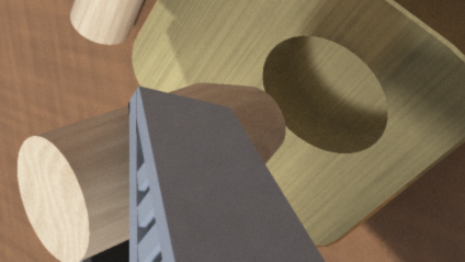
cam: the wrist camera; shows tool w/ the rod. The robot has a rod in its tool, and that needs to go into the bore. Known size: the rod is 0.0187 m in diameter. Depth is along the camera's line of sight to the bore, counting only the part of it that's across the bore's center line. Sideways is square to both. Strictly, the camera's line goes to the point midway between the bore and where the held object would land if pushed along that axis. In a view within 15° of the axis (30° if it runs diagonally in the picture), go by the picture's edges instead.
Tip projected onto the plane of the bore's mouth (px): (297, 87)

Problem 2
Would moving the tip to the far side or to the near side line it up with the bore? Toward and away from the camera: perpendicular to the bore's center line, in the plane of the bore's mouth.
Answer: Near side
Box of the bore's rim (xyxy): [263, 36, 387, 153]
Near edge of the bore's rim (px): (363, 61)
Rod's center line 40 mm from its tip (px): (84, 185)
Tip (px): (256, 118)
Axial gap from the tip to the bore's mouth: 15 mm

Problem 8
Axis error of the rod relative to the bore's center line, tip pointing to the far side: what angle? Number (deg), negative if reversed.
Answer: 0
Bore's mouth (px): (320, 94)

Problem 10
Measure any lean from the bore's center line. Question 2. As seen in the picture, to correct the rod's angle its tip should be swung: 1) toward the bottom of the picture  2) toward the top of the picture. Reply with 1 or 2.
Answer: 2

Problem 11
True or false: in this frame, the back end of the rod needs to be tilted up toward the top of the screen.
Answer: False
